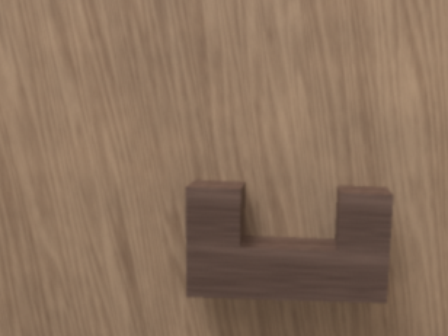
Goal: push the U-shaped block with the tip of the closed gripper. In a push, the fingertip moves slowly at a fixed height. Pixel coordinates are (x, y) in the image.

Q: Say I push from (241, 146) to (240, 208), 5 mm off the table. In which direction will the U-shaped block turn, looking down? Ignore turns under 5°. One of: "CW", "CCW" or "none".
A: CCW
